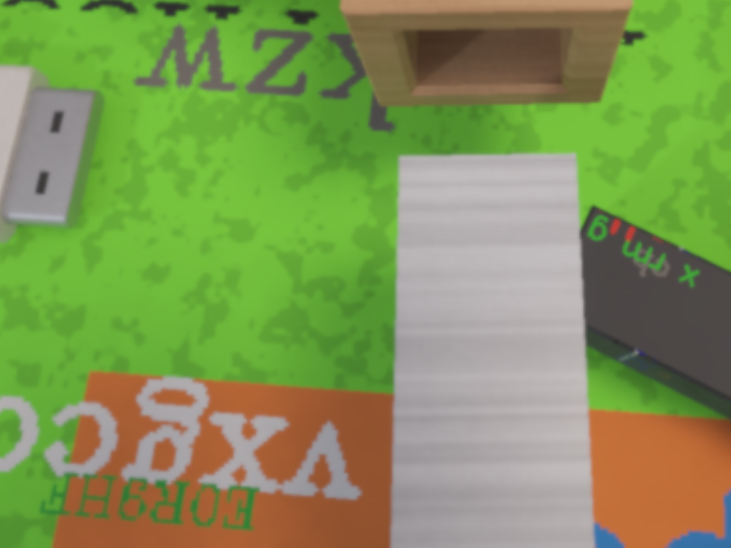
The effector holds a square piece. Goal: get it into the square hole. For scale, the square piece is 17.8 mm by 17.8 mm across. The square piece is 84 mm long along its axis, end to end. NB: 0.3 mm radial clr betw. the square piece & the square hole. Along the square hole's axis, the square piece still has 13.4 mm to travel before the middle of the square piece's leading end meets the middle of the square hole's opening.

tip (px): (488, 177)
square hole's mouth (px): (488, 64)
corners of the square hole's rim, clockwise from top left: (400, 33), (574, 31), (562, 90), (416, 92)
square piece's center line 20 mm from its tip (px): (491, 366)
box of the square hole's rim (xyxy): [400, 31, 574, 92]
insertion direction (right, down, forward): [-0.01, -0.94, 0.33]
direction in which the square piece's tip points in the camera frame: [-0.01, -0.94, 0.33]
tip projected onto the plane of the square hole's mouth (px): (487, 64)
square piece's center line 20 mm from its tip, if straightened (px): (491, 366)
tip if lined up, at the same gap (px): (490, 177)
